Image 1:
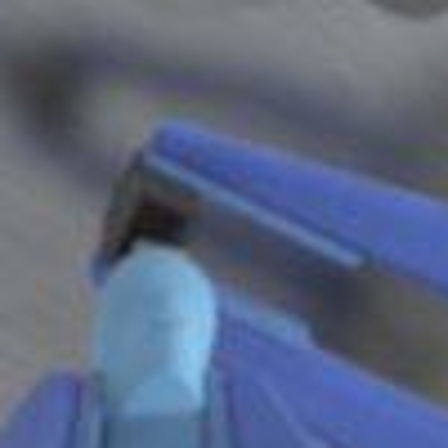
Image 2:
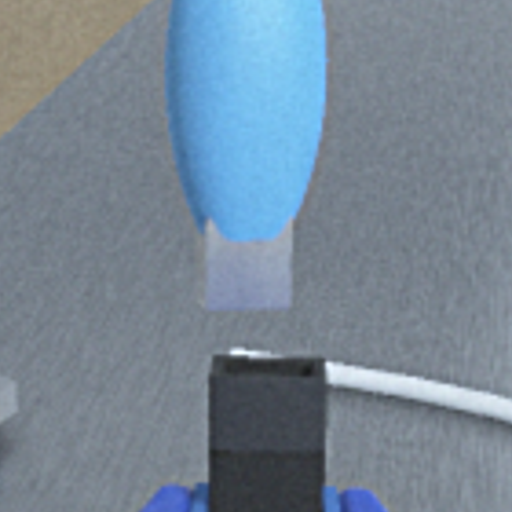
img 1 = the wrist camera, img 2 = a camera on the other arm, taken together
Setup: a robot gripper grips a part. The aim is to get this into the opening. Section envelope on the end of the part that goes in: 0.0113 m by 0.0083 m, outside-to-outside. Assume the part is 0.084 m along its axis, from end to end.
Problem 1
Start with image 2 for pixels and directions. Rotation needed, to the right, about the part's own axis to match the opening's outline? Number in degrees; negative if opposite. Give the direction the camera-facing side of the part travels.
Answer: -15

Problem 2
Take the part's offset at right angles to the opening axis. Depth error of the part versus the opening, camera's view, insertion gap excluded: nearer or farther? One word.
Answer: nearer

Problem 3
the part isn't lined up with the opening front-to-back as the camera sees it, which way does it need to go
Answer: back, away from the camera

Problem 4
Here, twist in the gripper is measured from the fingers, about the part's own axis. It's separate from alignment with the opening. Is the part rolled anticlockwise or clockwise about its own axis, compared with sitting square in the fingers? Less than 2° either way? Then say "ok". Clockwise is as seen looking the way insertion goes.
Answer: Clockwise
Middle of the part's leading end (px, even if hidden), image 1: (154, 278)
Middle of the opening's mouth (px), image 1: (149, 238)
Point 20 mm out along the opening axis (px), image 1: (149, 266)
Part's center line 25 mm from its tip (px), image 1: (153, 319)
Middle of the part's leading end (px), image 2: (241, 304)
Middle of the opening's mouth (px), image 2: (268, 366)
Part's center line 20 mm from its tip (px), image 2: (244, 153)
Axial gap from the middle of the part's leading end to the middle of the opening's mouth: 9.2 mm
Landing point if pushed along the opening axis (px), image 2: (240, 370)
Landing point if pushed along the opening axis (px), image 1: (154, 265)
